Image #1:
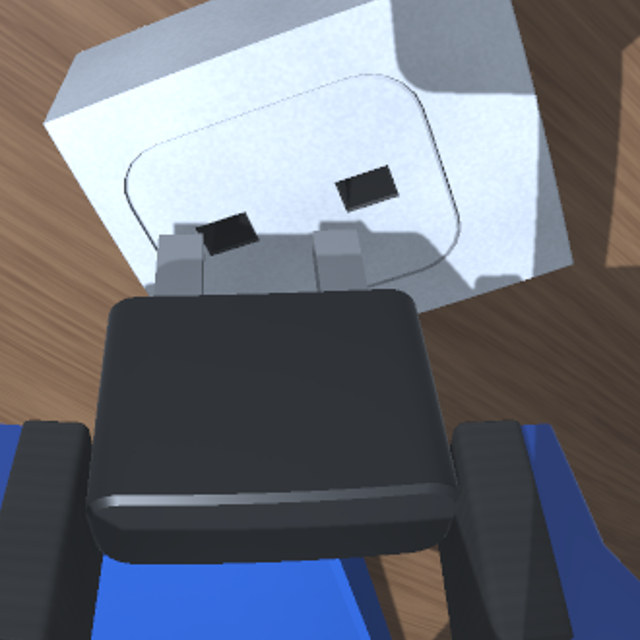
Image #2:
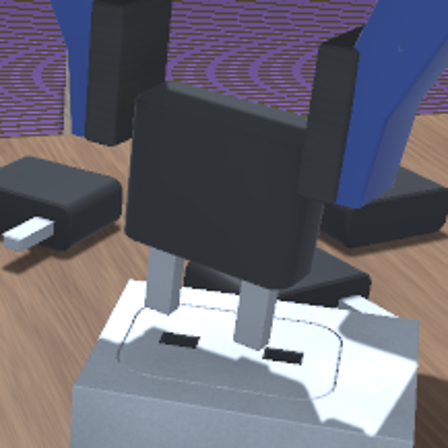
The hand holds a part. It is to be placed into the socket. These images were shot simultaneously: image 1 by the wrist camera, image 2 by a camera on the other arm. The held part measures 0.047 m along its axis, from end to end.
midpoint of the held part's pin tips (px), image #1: (257, 240)
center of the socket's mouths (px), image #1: (296, 212)
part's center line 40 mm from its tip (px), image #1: (271, 476)
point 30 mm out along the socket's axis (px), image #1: (302, 358)
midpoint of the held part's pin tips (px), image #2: (204, 326)
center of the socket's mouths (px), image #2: (230, 347)
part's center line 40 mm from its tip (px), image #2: (229, 148)
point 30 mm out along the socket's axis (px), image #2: (248, 215)
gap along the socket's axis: 4 mm
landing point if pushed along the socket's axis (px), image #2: (202, 343)
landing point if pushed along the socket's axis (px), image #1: (258, 223)

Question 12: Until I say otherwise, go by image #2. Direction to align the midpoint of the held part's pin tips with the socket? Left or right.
right

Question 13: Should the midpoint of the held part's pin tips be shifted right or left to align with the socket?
right

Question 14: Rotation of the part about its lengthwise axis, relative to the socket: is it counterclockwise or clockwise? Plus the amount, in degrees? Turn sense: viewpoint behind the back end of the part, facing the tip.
clockwise, 22°

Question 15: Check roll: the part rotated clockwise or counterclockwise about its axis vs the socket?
clockwise

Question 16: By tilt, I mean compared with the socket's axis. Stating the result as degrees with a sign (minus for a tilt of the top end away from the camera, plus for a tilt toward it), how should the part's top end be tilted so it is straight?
-4°

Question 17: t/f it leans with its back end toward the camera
true

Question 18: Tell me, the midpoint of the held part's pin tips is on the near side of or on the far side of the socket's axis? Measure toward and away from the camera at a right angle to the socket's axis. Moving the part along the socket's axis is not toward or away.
far side

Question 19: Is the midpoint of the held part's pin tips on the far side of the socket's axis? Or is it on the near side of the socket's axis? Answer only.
far side

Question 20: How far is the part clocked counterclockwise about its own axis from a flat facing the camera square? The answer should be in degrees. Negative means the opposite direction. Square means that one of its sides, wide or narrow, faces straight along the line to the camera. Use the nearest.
-27

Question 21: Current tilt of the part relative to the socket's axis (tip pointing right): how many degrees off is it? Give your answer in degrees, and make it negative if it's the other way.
-1

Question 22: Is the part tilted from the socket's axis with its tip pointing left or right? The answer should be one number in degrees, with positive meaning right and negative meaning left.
-1

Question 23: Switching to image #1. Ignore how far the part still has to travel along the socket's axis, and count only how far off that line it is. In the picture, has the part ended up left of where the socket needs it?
Yes

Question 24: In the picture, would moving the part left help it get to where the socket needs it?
No
